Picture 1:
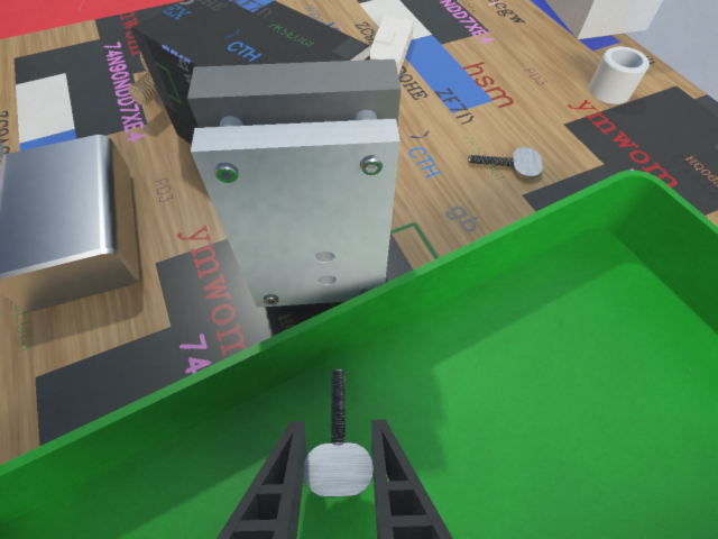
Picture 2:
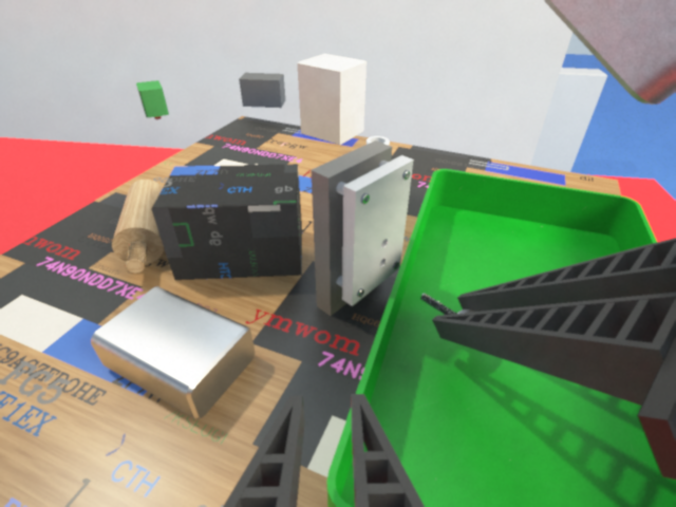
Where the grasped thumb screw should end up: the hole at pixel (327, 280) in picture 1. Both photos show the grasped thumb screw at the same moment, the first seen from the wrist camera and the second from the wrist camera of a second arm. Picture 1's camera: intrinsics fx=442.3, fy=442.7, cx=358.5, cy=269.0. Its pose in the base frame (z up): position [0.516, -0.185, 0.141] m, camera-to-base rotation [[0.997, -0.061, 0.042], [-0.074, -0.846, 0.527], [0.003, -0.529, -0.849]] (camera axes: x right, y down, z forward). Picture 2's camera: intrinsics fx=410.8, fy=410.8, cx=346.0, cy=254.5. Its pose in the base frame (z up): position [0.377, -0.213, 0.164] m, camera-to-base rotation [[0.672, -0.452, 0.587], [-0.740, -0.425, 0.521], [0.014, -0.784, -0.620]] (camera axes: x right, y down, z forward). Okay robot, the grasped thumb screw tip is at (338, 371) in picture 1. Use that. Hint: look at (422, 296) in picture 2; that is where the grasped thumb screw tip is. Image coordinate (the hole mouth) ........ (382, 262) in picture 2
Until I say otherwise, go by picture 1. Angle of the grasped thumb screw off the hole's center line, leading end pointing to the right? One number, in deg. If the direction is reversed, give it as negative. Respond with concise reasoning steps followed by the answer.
Leading end at (338, 371)
30 mm back along its center line: (338, 491)
If it were straight, that would be at (344, 491)
The difference has a component of 5.9 px to the left
At about 4.12 px/mm, that's 5.9 / 4.12 = 1.4 mm
Its back end leans asin(1.4 / 30) = 3° that way, so its leading end points to the right
Final answer: 3

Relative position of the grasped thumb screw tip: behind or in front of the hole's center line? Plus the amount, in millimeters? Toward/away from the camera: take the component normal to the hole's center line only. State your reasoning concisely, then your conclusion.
Picture 1: leading end at (338, 371), hole at (327, 280)
Picture 2: leading end at (422, 296), hole at (382, 262)
Let g be the gap along the axis, d the offset away from picture 1's camera, and s the offset to the right in picture 1
s ≈ 1.9 mm
In picture 1 it looks 25.7 mm out along the axis: 0.86 g + 0.51 d = 25.7
In picture 2 it looks 5.1 mm across the axis (down is positive): 0.73 d - 0.69 s = 5.1
Solving: g = 24.7 mm, d = 8.8 mm
Final answer: 8.8 mm behind

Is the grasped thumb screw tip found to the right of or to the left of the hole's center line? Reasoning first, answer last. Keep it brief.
Leading end at (338, 371), hole at (327, 280)
Gap along the axis ≈ 24.7 mm
Pushed straight in, it lands at (334, 294)
Its miss has a component of 6.2 px to the right
Scale that way ≈ 3.34 px/mm
Offset = 6.2 / 3.34 = 1.9 mm
Final answer: Right
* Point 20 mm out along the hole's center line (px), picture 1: (330, 344)
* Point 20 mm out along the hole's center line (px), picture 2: (415, 280)
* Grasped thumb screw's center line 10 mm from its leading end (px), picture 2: (439, 306)
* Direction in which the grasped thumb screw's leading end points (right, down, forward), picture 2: [-0.71, -0.45, 0.55]
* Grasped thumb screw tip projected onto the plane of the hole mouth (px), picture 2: (383, 274)
